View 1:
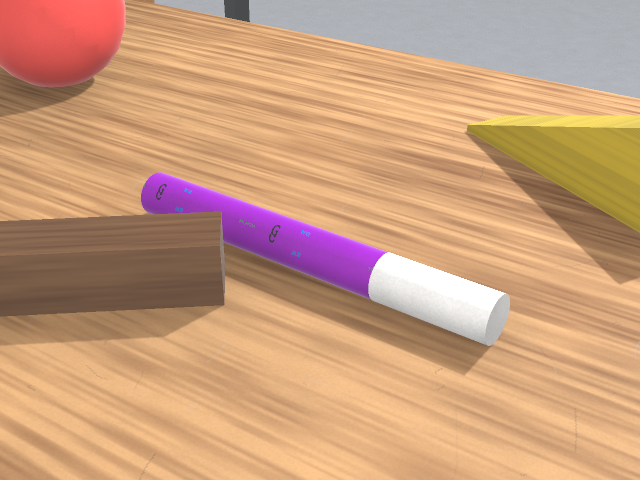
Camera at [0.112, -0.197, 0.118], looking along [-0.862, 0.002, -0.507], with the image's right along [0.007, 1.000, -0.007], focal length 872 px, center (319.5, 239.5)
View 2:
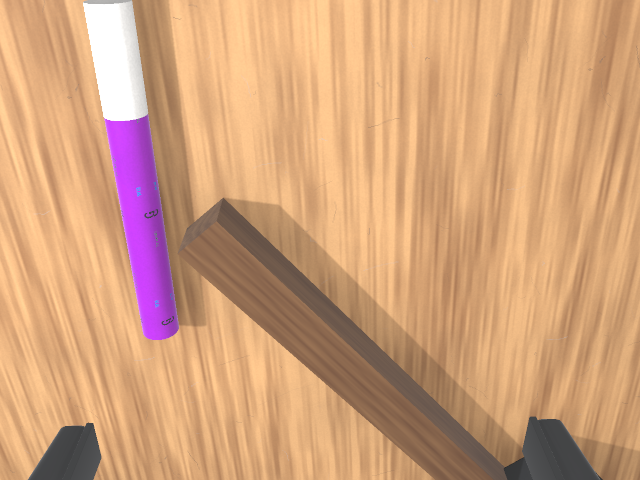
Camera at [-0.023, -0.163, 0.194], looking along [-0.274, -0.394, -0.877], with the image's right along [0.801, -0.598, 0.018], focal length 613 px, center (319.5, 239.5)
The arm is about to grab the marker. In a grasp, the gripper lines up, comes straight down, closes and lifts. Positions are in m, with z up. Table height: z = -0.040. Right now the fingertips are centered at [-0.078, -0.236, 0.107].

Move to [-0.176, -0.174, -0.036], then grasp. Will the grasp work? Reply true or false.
false
